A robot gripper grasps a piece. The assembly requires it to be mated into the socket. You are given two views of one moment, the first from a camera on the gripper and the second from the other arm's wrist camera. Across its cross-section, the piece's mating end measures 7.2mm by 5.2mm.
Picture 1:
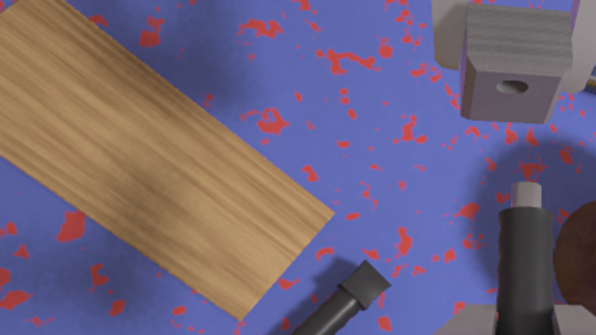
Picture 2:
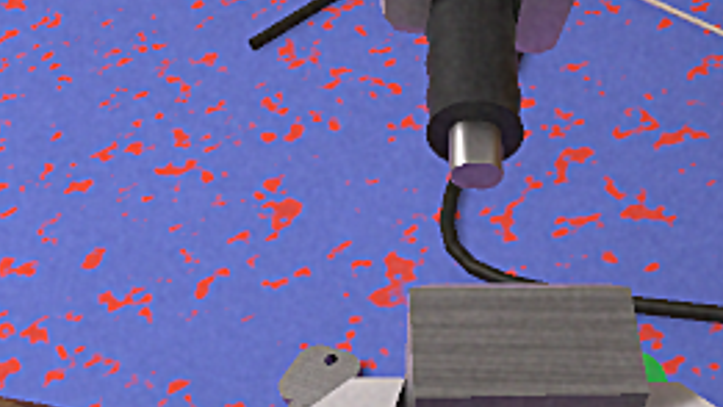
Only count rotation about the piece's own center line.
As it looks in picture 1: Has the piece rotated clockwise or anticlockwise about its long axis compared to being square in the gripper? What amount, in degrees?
clockwise, 8 degrees
